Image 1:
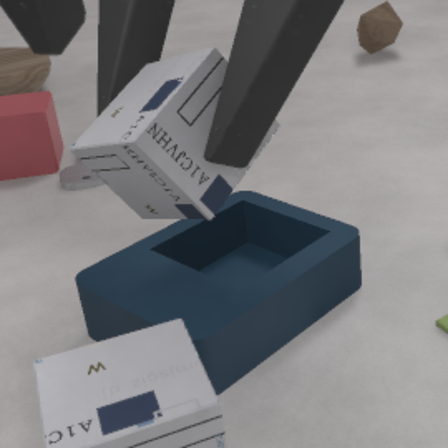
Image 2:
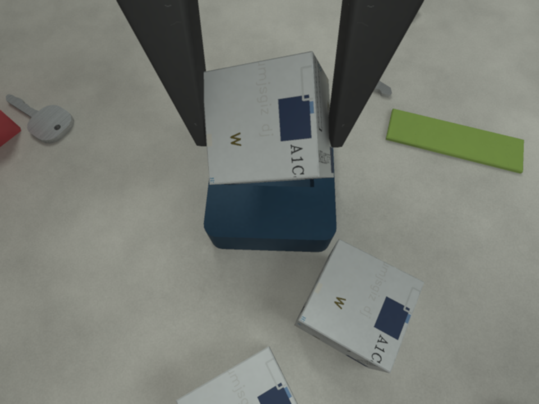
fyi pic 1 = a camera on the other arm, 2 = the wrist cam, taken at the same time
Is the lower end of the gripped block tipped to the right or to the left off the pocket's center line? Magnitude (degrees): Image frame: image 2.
right, 18°

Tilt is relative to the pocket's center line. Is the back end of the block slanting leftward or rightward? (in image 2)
It slants leftward.

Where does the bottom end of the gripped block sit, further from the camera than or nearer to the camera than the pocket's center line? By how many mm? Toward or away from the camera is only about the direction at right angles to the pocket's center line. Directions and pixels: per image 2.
nearer, 14.7 mm

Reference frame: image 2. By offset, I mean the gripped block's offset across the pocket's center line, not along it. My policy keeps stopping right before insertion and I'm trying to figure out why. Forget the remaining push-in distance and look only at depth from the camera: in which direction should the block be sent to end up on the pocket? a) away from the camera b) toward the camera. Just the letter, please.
a

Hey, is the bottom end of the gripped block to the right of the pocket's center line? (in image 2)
yes

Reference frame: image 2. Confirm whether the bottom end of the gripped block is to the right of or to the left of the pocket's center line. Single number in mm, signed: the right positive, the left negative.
6.6

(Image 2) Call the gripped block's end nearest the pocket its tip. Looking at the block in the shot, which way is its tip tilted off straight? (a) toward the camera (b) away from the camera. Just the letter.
b

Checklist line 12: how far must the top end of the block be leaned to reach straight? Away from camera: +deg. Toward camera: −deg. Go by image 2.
27°

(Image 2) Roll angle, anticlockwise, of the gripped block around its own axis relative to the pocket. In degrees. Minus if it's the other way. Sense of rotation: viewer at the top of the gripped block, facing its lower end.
1
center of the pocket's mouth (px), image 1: [241, 240]
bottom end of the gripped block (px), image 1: [211, 173]
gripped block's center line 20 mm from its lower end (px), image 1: [168, 128]
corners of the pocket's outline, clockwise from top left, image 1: [149, 249], [242, 200], [330, 231], [239, 289]
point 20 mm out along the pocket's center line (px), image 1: [234, 189]
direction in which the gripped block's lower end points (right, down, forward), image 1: [0.52, 0.67, 0.52]
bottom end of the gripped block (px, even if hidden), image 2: [285, 134]
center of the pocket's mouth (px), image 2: [270, 147]
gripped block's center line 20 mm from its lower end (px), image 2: [269, 127]
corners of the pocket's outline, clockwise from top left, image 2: [231, 111], [312, 113], [314, 187], [224, 184]
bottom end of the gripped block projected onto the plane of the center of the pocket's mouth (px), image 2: [282, 172]
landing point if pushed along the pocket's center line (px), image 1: [223, 264]
